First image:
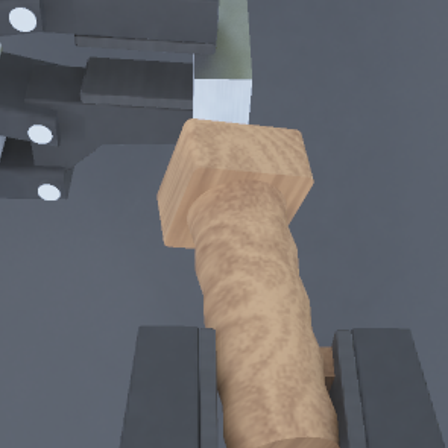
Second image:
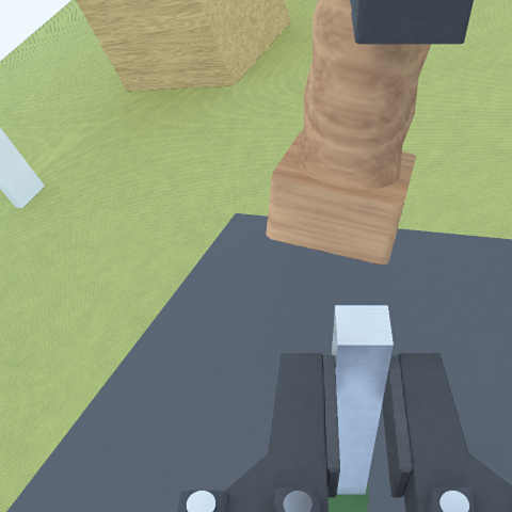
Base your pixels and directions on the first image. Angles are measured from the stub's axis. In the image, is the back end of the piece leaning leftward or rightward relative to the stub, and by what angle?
Rightward, 7°
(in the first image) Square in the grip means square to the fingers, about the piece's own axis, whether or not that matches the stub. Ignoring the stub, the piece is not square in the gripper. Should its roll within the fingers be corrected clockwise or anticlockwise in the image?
Anticlockwise
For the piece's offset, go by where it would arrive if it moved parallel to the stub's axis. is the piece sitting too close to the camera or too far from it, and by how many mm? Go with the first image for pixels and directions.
too close to the camera, 6.1 mm
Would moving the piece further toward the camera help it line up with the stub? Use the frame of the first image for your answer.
No
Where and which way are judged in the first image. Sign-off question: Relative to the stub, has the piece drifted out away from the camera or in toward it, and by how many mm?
In toward the camera, 6.1 mm
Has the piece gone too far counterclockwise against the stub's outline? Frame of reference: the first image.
No
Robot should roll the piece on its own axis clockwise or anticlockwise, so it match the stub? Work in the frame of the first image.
anticlockwise
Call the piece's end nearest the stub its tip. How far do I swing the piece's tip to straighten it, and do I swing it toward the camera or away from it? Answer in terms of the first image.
7°, away from the camera
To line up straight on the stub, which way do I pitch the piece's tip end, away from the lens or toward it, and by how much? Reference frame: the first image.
Away from the lens, 7°
